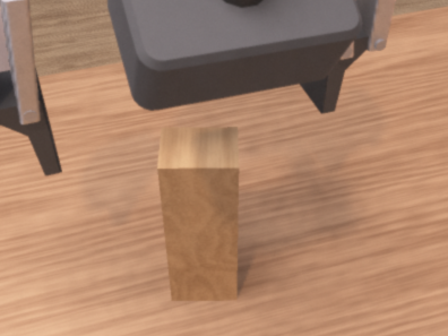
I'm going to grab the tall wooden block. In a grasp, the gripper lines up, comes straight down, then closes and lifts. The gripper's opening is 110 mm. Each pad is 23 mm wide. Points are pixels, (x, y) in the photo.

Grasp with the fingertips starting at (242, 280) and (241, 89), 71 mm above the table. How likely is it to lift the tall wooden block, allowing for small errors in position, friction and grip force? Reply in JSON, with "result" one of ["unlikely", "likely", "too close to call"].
{"result": "likely"}
